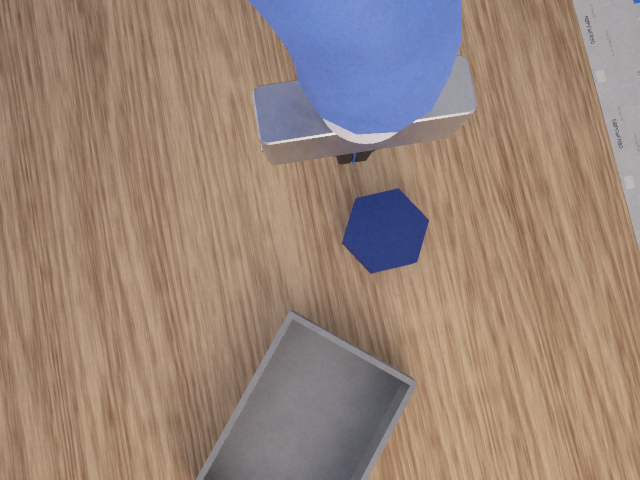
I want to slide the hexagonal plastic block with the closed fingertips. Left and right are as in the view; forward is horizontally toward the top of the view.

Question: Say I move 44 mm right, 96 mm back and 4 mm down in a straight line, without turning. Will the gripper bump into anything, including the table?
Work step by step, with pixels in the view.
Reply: Path of the gripper's tip: [351, 155] to [415, 288]
Height above the table: 20 mm to 16 mm
After 27 mm, a finger hits the hexagonal plastic block at [382, 192].
Answer: Yes
